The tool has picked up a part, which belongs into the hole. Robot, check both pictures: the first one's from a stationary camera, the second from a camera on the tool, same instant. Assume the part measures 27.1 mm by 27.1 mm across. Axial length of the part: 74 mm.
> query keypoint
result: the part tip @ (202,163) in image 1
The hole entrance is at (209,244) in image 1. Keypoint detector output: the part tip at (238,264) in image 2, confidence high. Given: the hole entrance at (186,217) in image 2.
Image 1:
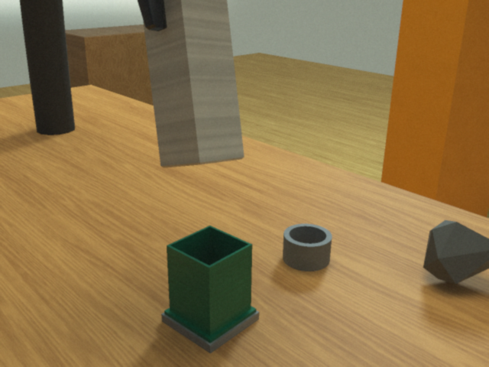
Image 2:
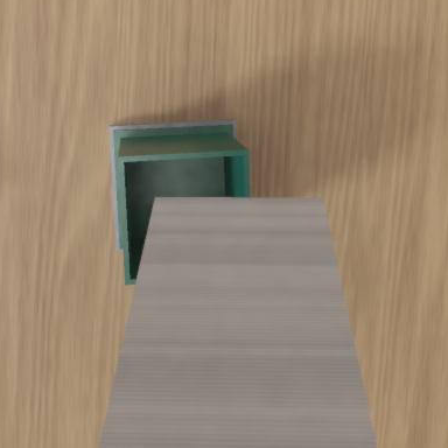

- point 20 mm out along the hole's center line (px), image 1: (209,208)
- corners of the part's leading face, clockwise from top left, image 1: (163,167), (204,162), (241,159), (200,164)
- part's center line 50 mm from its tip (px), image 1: (190,52)
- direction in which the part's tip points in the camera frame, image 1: [0.11, 0.99, 0.07]
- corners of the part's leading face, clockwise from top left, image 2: (161,199), (316,200), (309,324), (167,322)
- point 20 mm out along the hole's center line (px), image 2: (194,239)
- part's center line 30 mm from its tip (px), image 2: (237,397)
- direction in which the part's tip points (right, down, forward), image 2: [0.03, -0.41, 0.91]
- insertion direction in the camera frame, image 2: [-0.12, -0.11, 0.99]
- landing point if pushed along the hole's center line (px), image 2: (209,208)
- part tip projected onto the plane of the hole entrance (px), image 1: (204,250)
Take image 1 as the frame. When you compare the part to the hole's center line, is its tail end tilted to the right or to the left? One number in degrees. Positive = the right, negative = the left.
-6
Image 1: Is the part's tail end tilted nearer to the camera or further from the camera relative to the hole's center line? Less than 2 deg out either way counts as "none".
further
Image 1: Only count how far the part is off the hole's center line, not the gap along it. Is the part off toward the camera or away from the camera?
toward the camera
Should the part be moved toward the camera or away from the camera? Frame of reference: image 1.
away from the camera
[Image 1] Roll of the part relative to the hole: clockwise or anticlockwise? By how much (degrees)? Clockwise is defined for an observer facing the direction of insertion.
clockwise, 1 deg
